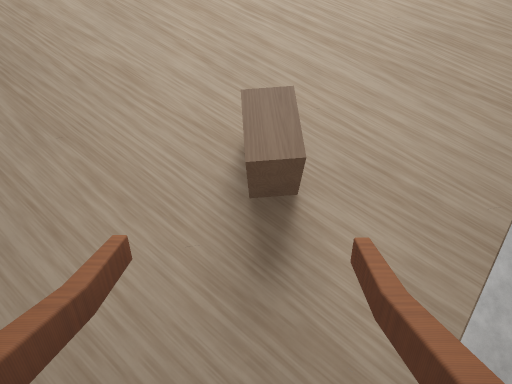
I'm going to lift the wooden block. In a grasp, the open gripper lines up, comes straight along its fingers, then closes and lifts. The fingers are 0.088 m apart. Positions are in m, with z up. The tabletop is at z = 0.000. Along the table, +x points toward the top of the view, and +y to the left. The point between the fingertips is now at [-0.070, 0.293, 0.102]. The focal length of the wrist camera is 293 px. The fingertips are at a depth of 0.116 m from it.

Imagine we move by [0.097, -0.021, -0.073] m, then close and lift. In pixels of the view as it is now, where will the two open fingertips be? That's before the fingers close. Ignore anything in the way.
[220, 149] and [335, 149]

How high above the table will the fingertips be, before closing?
0.029 m

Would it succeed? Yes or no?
Yes

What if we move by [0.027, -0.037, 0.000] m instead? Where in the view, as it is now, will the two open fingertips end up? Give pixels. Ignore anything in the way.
[225, 187] and [430, 188]

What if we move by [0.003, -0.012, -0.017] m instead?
[173, 250] and [368, 253]

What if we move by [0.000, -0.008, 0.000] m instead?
[149, 247] and [372, 250]

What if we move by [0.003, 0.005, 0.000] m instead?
[118, 241] and [337, 243]

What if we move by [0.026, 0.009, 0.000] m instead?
[119, 190] and [321, 191]

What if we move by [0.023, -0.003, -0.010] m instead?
[153, 205] and [344, 206]

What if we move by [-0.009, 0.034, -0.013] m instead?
[60, 277] and [266, 280]

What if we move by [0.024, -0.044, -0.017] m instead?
[242, 207] and [426, 208]
